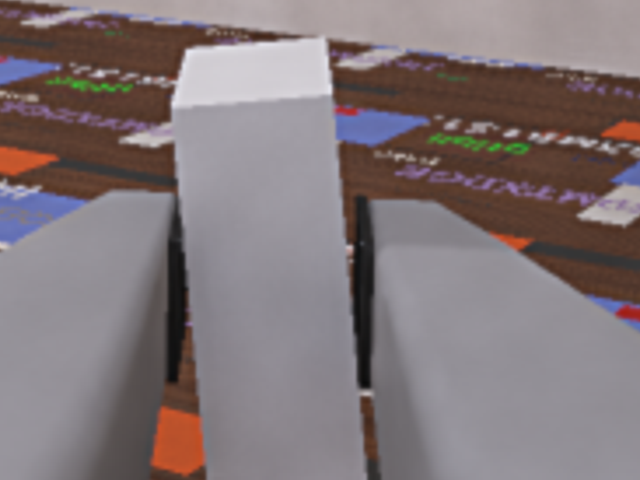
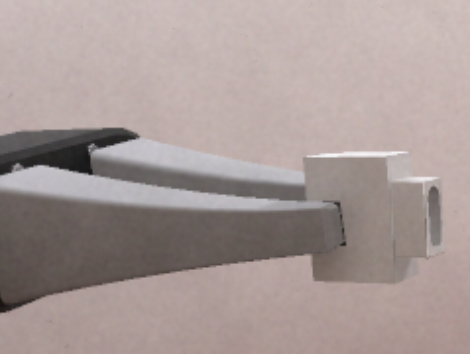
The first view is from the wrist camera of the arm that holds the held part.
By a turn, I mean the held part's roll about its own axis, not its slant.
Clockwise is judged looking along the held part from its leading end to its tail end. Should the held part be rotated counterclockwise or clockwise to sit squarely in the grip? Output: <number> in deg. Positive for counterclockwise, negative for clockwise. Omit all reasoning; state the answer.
7

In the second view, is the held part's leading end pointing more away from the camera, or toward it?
Toward

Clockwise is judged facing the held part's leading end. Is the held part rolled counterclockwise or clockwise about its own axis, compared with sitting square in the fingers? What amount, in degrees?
Clockwise, 7°

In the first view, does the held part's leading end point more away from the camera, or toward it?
Away
